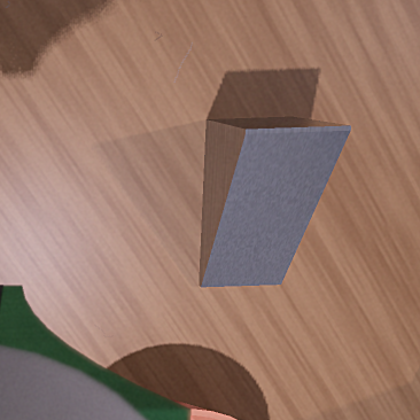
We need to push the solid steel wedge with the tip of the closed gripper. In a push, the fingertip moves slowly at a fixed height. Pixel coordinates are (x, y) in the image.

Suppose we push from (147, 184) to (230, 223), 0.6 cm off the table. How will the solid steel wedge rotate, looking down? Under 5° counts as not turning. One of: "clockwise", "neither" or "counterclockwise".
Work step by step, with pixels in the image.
In the image, it goes mostly right.
The center of mass is at (259, 186). Projected to the push's height, it's at (250, 182).
The push's line passes below the center of mass.
Pushing right, below the center of mass, turns it counterclockwise.
Answer: counterclockwise
